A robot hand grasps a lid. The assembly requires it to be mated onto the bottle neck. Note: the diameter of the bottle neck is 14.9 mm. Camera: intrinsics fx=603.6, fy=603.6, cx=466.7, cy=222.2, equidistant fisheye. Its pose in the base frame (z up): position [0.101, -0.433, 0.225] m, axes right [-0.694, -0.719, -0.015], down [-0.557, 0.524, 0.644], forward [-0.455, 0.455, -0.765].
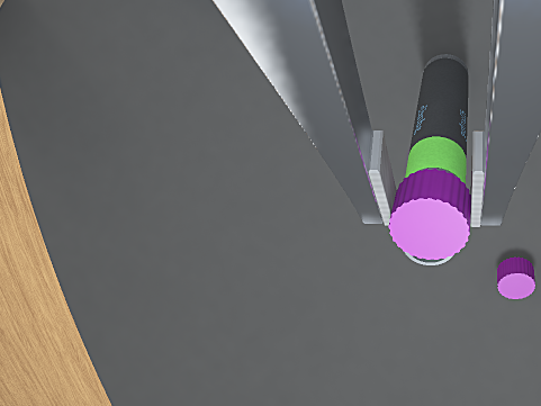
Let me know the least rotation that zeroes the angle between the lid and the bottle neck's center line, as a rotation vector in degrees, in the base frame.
[2, -2, 0]
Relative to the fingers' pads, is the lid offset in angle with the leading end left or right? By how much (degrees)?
Right, 3 deg
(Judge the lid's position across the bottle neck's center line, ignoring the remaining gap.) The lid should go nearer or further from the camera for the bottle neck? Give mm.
Further, 16.4 mm.
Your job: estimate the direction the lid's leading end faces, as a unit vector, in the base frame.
[-0.03, -0.03, -1.00]
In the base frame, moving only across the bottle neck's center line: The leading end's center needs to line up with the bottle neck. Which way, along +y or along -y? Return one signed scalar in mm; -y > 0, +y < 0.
-12.7
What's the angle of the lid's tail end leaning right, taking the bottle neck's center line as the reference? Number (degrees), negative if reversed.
-2
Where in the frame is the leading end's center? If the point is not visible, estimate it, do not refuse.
(433, 200)
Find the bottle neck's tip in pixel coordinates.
(429, 246)
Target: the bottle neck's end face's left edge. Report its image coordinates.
(401, 244)
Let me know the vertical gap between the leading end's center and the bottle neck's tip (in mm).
0.5 mm
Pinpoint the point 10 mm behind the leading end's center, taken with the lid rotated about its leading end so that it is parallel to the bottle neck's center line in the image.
(431, 225)
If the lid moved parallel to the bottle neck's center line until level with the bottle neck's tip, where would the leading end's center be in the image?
(433, 198)
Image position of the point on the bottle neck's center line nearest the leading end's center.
(429, 247)
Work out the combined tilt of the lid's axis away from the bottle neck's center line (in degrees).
2 deg
